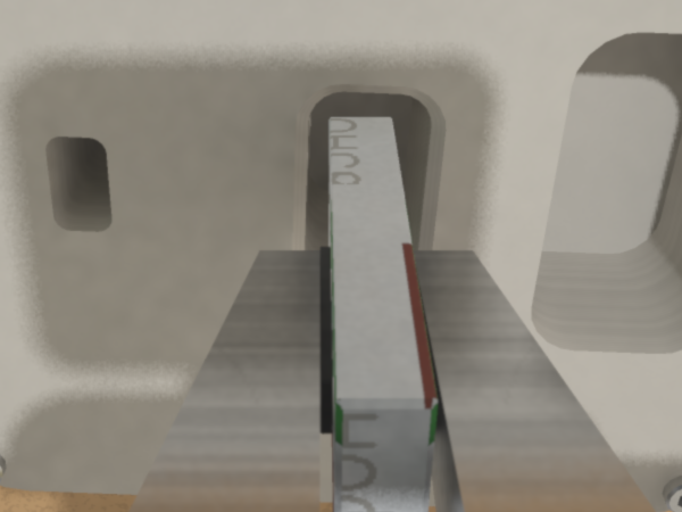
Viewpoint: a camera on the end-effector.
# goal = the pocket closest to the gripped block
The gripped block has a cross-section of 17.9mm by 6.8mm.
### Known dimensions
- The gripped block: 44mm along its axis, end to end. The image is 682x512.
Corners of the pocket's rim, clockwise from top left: [309, 95], [435, 100], [415, 287], [303, 283]
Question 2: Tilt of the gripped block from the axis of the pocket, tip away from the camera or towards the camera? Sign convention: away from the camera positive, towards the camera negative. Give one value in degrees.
-1.5
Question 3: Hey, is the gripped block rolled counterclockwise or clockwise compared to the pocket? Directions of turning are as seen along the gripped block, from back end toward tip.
Counterclockwise
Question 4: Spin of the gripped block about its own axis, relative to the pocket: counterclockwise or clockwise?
Counterclockwise
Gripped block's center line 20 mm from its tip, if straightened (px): [363, 288]
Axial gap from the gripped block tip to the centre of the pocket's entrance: 4.0 mm
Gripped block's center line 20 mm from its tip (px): [366, 292]
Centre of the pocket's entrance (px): [365, 197]
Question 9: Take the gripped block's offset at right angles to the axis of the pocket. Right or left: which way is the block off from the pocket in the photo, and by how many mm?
Left, 0.7 mm
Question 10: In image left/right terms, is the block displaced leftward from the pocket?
Yes
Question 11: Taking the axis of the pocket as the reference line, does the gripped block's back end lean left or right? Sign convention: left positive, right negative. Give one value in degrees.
-0.8
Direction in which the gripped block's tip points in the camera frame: [0.00, -0.50, 0.87]
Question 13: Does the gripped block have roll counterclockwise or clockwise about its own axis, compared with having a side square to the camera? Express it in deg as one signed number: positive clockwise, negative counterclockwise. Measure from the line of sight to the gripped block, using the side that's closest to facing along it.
5.1
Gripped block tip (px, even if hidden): [358, 187]
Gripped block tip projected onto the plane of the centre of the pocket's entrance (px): [358, 170]
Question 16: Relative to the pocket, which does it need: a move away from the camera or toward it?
away
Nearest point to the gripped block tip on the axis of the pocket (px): [366, 214]
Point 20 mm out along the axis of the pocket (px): [371, 294]
